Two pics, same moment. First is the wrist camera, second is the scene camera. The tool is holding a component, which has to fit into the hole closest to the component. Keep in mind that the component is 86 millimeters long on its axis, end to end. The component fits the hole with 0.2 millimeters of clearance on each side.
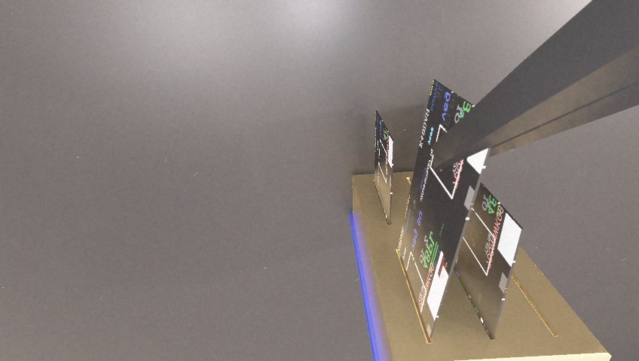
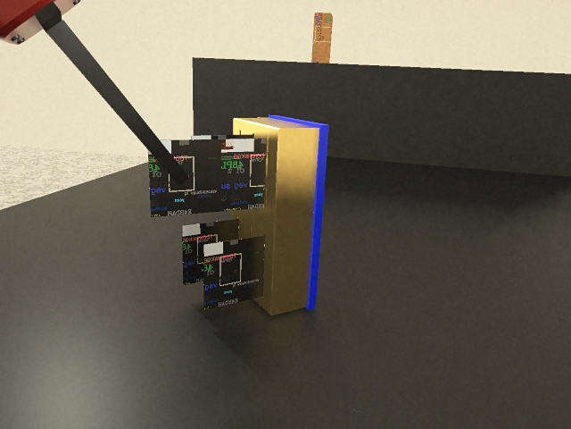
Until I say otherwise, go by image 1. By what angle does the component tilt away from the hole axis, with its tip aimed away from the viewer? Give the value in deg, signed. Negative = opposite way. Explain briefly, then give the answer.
Tip at [412, 285]
50 mm back along its center line: [436, 189]
If it were straight, that would be at [421, 190]
The difference has a component of 2.6 px away from the viewer
At about 1.29 px/mm, that's 2.6 / 1.29 = 2.0 mm
Its rear end leans asin(2.0 / 50) = 2° that way, so its tip points toward the viewer
Final answer: -2

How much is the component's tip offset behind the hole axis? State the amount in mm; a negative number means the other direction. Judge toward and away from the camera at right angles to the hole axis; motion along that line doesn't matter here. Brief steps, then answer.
Image 1: tip at [412, 285], hole at [411, 288]
Image 2: tip at [264, 173], hole at [266, 173]
Let g be the gap along the axis, d the offset away from image 1's camera, and s the offset to the right in image 1
s ≈ 0.1 mm
In image 1 it looks 1.3 mm out along the axis: 0.7 g + 0.71 d = 1.3
In image 2 it looks 0.0 mm across the axis (down is positive): 0.85 d - 0.52 s = 0.0
Solving: g = 1.8 mm, d = 0.1 mm
Final answer: +0.1

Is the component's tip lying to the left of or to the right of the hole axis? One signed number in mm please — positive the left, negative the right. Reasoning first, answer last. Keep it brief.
Tip at [412, 285], hole at [411, 288]
Gap along the axis ≈ 1.7 mm
Pushed straight in, it lands at [411, 288]
Its miss has a component of 0.1 px to the right
Scale that way ≈ 2.31 px/mm
Offset = 0.1 / 2.31 = 0.0 mm
Final answer: 0.0

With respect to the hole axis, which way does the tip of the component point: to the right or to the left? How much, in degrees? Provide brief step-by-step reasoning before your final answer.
Tip at [412, 285]
50 mm back along its center line: [436, 189]
If it were straight, that would be at [421, 190]
The difference has a component of 14.7 px to the right
At about 2.74 px/mm, that's 14.7 / 2.74 = 5.4 mm
Its rear end leans asin(5.4 / 50) = 6° that way, so its tip points to the left
Final answer: Left, 6 degrees
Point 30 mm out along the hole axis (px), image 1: [416, 235]
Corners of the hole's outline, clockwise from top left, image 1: [397, 250], [400, 250], [430, 339], [427, 339]
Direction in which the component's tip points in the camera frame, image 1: [-0.06, 0.88, 0.47]
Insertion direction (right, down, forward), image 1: [0.06, 0.88, 0.47]
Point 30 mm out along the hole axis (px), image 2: [231, 176]
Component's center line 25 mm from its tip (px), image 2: [233, 175]
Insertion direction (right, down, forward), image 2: [0.85, -0.11, 0.51]
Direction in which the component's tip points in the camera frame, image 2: [0.91, -0.08, 0.41]
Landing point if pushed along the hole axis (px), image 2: [266, 173]

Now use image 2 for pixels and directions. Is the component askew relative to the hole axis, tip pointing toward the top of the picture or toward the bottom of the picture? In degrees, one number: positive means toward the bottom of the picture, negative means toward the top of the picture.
+1
